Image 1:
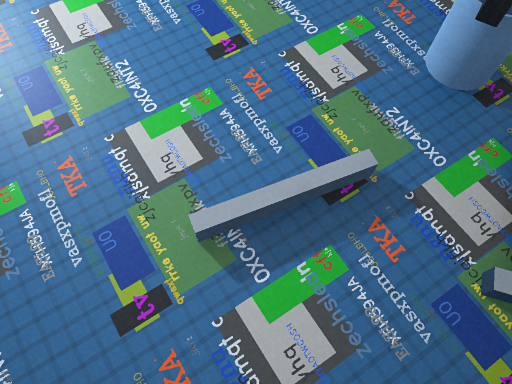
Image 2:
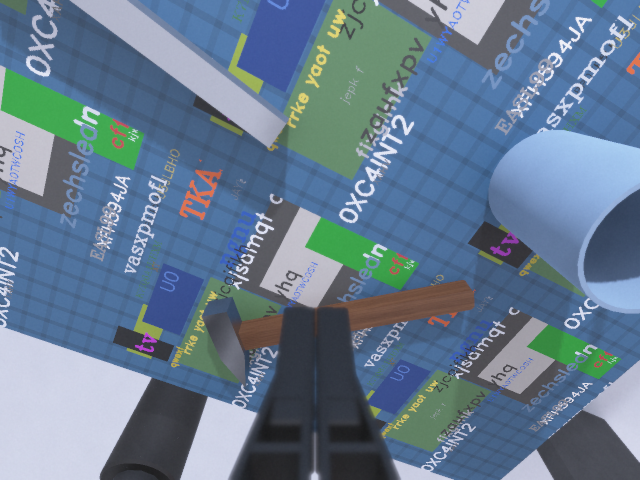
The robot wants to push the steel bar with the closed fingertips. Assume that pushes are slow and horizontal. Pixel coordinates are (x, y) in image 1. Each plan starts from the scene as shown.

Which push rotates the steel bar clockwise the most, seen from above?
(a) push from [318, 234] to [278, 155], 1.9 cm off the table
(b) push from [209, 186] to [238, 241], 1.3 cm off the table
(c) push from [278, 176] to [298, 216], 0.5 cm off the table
(c)

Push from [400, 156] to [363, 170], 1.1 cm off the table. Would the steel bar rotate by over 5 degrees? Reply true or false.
false

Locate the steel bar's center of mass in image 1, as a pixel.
[285, 194]
